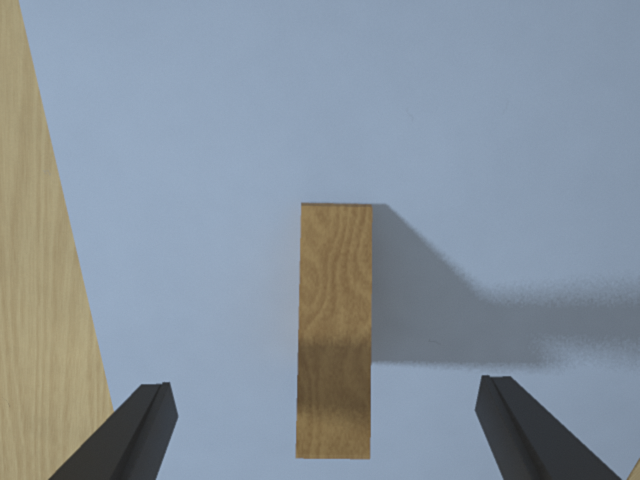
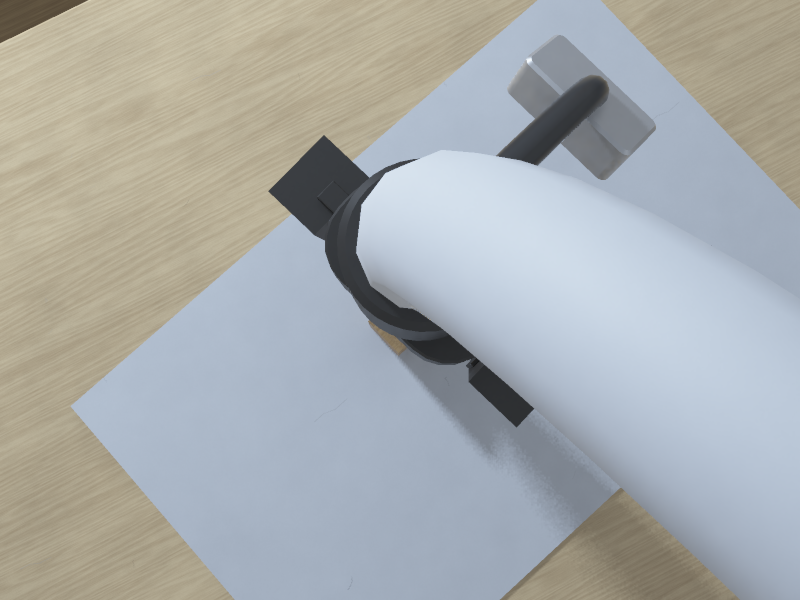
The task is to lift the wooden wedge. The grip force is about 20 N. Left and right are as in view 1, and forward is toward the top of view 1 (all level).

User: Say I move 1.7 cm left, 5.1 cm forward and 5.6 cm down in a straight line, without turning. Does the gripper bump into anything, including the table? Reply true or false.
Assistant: true
